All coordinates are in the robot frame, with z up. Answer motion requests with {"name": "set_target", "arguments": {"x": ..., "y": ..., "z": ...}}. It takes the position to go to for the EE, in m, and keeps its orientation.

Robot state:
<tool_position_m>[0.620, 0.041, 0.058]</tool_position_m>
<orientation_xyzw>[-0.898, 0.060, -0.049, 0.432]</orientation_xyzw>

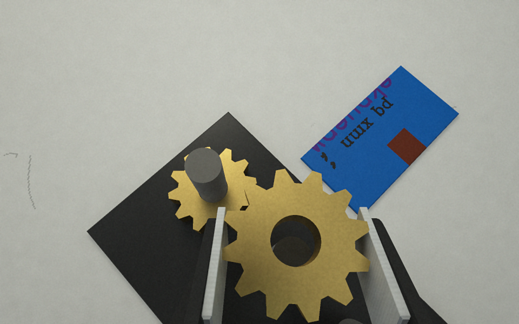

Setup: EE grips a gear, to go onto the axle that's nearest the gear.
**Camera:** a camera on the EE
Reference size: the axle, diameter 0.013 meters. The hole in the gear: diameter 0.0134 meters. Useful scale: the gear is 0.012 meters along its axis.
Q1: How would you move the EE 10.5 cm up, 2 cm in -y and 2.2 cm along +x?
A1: {"name": "set_target", "arguments": {"x": 0.642, "y": 0.021, "z": 0.163}}
